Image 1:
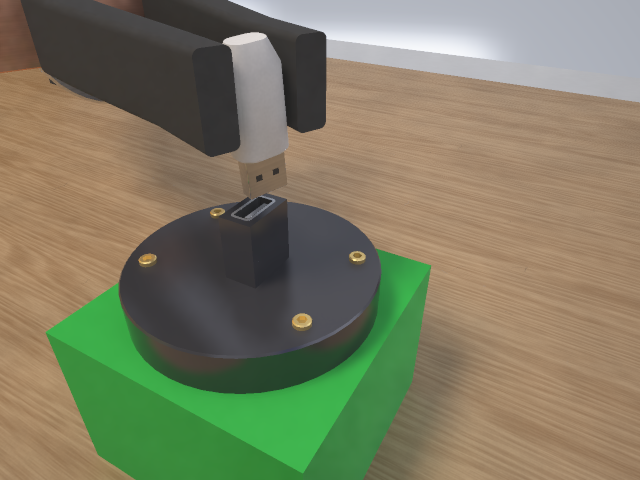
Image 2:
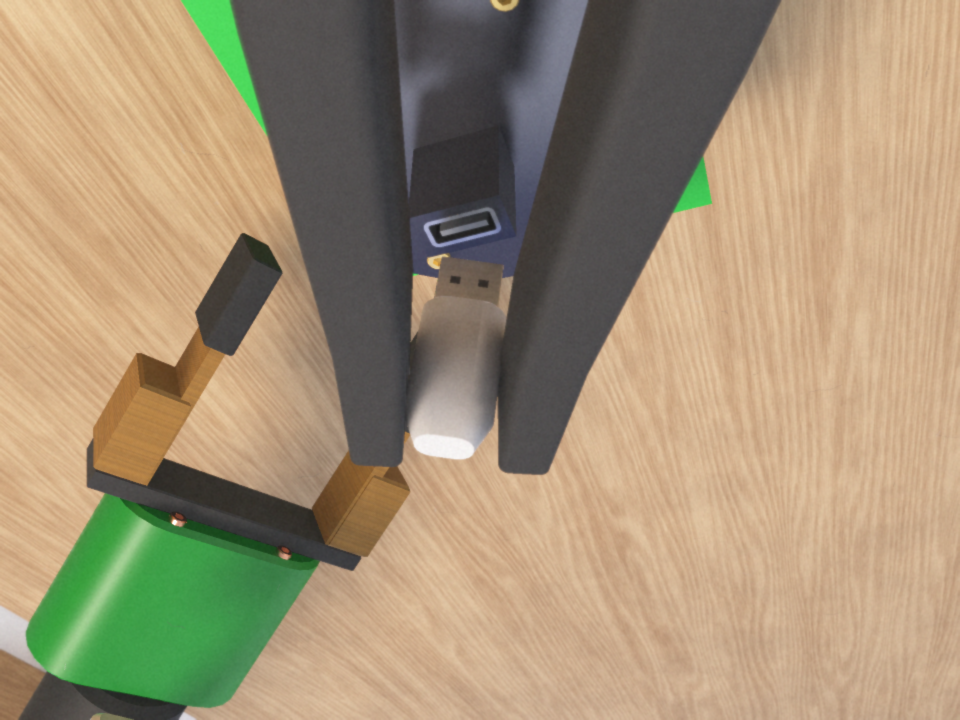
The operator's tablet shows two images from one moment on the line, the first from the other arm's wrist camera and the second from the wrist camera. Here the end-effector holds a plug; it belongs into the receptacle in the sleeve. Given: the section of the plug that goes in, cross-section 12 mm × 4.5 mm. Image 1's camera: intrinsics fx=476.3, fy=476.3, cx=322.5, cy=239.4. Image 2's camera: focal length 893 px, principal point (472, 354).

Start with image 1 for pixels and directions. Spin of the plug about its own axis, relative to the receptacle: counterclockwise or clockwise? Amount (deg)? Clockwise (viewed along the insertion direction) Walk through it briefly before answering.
Across its tip, its midline runs from (247, 196) to (283, 181)
Matched to the receptacle, that would run from (253, 200) to (277, 178)
So it's rolled about 24° clockwise
Answer: 24° clockwise
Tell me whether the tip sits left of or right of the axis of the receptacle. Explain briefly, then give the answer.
Tip at (265, 189), receptacle at (253, 207)
Gap along the axis ≈ 6.9 mm
Pushed straight in, it lands at (267, 210)
Its miss has a component of 13.1 px right
Scale that way ≈ 3.48 px/mm
Offset = 13.1 / 3.48 = 3.8 mm
Answer: right
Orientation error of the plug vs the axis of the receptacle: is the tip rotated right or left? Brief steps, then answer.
Tip at (265, 189)
30 mm back along its center line: (251, 84)
If it were straight, that would be at (258, 79)
The difference has a component of 7.7 px left
At about 4.15 px/mm, that's 7.7 / 4.15 = 1.9 mm
Its back end leans asin(1.9 / 30) = 4° that way, so its tip points right
Answer: right
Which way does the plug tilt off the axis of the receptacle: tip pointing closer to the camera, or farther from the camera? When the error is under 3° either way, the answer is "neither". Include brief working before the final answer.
Tip at (265, 189)
30 mm back along its center line: (251, 84)
If it were straight, that would be at (258, 79)
The difference has a component of 3.2 px closer to the camera
At about 1.12 px/mm, that's 3.2 / 1.12 = 2.9 mm
Its back end leans asin(2.9 / 30) = 6° that way, so its tip points farther from the camera
Answer: farther
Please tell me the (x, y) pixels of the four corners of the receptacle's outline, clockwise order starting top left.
(233, 215), (259, 196), (273, 200), (247, 219)
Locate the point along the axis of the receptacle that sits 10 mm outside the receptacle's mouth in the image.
(251, 176)
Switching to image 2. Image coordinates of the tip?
(471, 267)
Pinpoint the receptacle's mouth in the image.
(462, 227)
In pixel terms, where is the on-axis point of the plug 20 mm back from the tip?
(459, 349)
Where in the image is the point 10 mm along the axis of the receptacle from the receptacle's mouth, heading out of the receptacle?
(461, 264)
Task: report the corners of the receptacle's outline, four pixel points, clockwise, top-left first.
(427, 226), (489, 210), (497, 229), (436, 244)
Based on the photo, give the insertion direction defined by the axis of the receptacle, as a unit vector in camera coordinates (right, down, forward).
[0.01, -0.77, 0.64]
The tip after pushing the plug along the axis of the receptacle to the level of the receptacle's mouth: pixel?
(472, 242)
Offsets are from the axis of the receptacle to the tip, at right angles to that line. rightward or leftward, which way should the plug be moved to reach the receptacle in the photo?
leftward
